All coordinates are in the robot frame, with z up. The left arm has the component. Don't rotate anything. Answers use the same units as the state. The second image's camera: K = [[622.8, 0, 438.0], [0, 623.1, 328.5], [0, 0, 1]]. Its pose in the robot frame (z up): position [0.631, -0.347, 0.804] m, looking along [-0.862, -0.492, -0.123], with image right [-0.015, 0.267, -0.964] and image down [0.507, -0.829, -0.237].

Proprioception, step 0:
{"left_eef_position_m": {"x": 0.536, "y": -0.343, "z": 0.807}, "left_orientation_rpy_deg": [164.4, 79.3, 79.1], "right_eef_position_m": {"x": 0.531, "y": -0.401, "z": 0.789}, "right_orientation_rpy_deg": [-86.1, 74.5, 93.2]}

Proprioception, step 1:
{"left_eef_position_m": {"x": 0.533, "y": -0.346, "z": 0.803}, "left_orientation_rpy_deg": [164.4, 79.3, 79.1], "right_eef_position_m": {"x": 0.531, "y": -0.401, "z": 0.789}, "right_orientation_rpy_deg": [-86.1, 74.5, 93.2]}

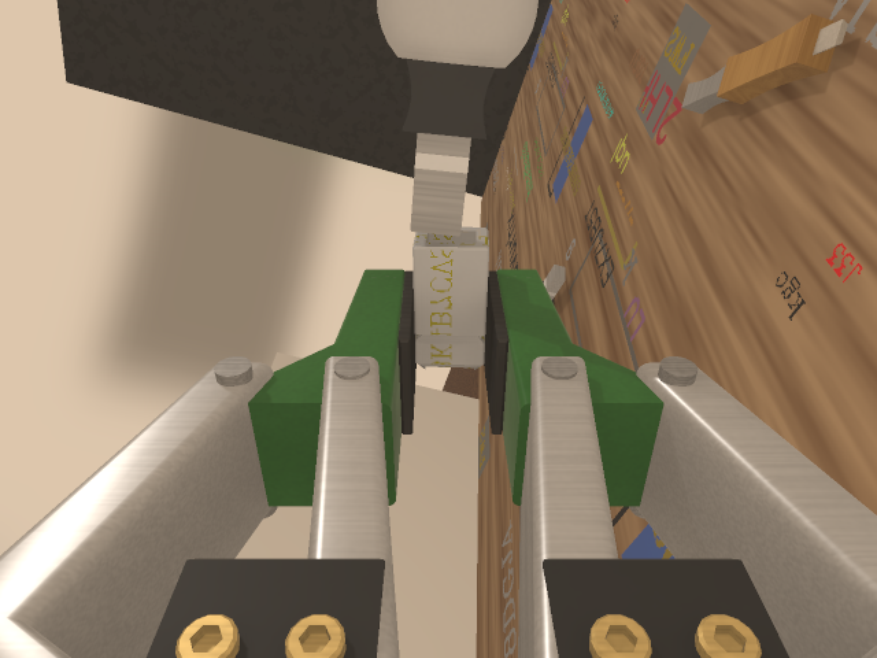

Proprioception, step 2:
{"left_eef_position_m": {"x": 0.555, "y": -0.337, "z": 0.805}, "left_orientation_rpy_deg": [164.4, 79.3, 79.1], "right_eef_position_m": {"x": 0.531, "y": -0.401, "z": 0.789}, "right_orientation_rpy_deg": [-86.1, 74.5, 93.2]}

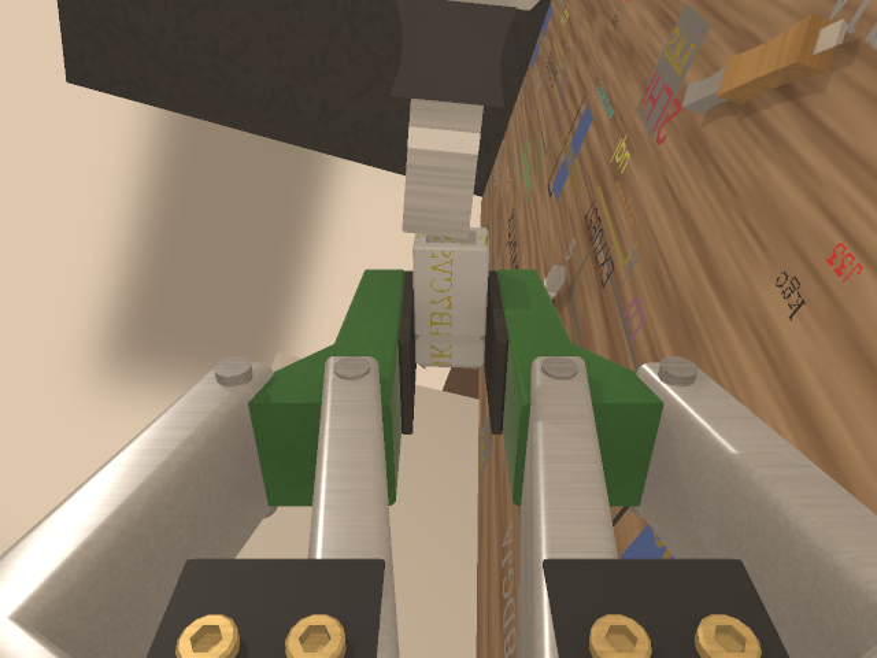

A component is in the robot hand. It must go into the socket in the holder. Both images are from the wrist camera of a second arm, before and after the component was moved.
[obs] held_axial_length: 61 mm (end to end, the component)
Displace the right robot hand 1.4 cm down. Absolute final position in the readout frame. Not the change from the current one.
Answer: {"x": 0.531, "y": -0.401, "z": 0.775}
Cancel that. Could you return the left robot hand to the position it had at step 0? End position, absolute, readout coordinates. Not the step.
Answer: {"x": 0.536, "y": -0.343, "z": 0.807}
